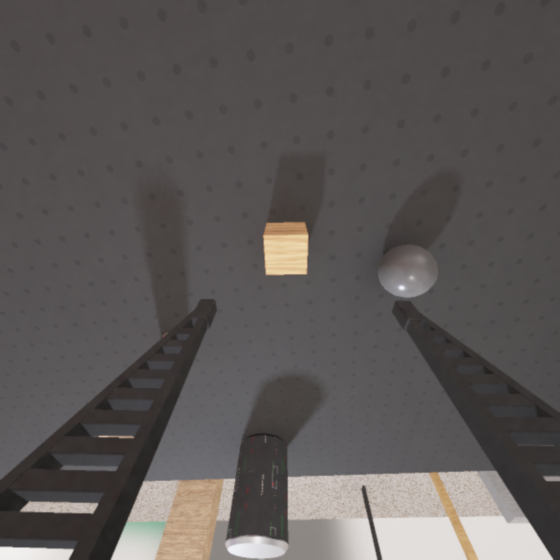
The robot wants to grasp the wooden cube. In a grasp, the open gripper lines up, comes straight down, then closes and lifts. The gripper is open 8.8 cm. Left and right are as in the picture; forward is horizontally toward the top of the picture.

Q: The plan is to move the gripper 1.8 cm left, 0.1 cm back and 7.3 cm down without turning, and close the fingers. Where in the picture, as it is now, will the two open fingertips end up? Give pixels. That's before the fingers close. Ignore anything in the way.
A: [217, 250] and [330, 250]

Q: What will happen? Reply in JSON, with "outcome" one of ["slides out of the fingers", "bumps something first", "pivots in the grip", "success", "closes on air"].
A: {"outcome": "success"}

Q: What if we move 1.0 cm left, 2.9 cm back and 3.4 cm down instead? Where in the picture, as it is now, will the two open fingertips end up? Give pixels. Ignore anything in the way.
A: [221, 309] and [347, 310]

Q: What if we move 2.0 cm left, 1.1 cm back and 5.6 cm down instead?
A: [212, 271] and [330, 272]
